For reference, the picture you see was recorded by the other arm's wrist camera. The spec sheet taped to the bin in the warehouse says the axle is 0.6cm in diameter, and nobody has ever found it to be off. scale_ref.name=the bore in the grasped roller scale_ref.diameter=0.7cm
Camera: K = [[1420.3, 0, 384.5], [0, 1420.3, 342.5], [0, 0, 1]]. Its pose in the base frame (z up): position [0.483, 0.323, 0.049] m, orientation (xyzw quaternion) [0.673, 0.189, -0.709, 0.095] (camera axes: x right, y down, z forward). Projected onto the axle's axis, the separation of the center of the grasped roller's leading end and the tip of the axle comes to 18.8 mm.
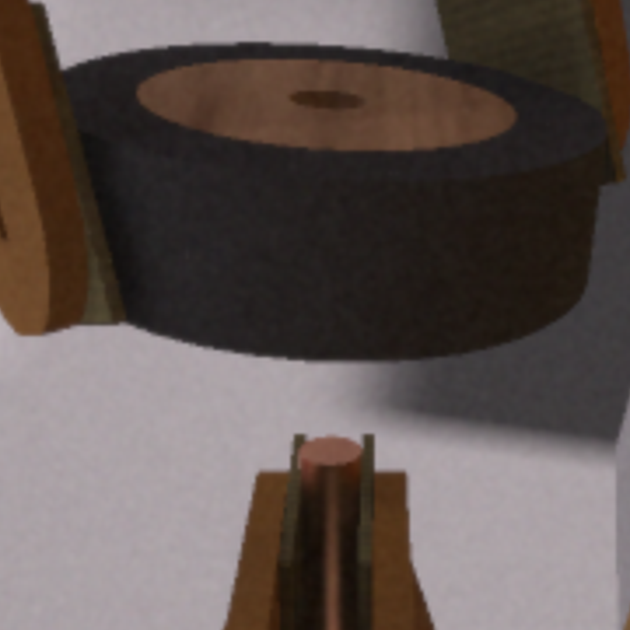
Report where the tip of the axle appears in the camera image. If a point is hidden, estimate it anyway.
(330, 450)

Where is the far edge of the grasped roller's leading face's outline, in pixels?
(318, 182)

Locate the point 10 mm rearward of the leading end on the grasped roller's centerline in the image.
(324, 152)

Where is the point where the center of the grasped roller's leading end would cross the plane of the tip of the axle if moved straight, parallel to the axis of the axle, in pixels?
(322, 441)

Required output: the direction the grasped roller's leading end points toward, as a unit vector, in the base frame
[0.01, -1.00, -0.05]

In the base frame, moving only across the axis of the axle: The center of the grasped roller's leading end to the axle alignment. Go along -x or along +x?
+x

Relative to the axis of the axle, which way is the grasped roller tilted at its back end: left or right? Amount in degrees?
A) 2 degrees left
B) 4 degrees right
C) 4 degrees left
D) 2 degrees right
B

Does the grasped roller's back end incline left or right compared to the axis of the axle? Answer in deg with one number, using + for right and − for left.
4

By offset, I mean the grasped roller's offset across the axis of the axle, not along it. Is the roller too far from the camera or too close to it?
Too far from the camera, by 1.9 mm.
